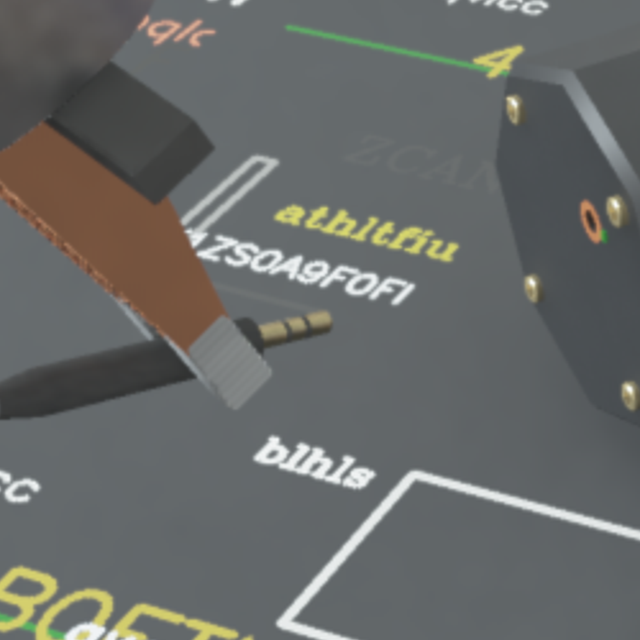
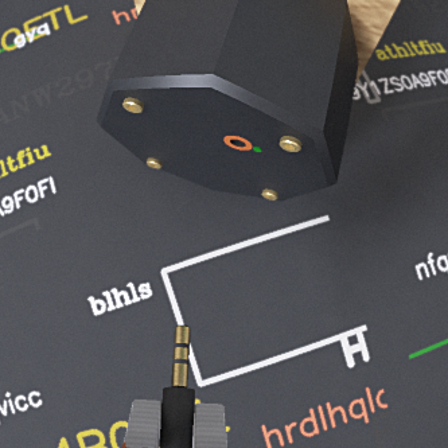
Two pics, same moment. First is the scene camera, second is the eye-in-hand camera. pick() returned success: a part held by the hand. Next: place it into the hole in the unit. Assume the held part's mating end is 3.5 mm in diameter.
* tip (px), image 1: x=327, y=321
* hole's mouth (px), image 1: x=591, y=221
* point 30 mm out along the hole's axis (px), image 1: x=413, y=281
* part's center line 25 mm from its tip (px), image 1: x=185, y=356
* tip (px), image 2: x=182, y=326
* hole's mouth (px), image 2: x=237, y=143
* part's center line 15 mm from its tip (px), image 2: x=178, y=394
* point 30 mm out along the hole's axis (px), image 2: x=201, y=264
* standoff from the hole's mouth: 44.1 mm
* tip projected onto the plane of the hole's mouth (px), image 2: x=237, y=146
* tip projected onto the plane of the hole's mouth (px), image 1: x=592, y=232
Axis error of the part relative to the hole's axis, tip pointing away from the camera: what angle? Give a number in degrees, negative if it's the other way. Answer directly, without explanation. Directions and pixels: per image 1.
21.5
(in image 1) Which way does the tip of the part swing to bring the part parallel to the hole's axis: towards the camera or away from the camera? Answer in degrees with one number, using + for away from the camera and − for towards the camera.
-21.5
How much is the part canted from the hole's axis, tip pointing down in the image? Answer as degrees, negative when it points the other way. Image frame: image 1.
4.0
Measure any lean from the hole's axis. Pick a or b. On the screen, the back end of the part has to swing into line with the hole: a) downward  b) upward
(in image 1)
a
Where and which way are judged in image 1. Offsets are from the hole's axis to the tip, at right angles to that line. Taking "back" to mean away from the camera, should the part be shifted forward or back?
forward
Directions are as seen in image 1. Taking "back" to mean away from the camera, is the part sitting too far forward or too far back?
too far back
